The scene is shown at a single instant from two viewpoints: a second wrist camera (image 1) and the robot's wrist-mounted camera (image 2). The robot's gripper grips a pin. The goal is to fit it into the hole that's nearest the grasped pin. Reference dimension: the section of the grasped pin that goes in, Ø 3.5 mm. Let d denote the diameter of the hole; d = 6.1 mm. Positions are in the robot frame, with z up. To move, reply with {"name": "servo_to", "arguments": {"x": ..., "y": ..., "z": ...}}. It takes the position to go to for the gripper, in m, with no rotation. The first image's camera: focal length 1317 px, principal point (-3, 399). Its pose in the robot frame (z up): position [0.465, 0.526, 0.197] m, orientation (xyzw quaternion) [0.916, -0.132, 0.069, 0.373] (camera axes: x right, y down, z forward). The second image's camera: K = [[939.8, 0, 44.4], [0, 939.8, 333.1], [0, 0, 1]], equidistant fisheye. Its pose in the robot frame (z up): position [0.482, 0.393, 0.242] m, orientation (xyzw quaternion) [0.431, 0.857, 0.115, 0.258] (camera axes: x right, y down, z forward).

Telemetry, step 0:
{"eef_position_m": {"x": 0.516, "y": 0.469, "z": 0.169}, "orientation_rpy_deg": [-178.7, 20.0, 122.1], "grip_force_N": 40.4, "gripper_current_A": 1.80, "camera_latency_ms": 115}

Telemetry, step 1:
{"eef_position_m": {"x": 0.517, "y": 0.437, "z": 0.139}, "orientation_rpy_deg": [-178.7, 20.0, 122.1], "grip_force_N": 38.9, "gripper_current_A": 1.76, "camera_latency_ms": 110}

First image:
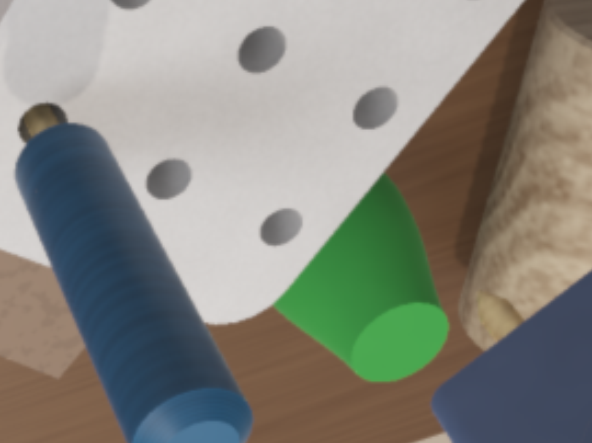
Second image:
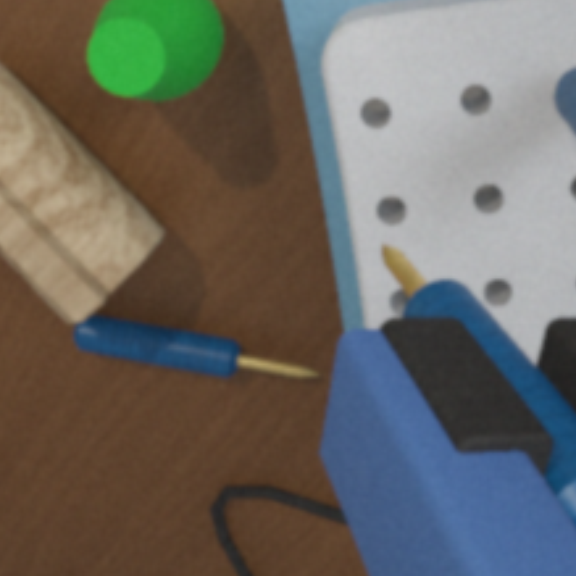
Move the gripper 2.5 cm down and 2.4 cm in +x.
{"name": "servo_to", "arguments": {"x": 0.541, "y": 0.437, "z": 0.114}}
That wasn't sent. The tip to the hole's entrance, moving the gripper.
{"name": "servo_to", "arguments": {"x": 0.520, "y": 0.441, "z": 0.107}}
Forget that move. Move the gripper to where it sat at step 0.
{"name": "servo_to", "arguments": {"x": 0.516, "y": 0.469, "z": 0.169}}
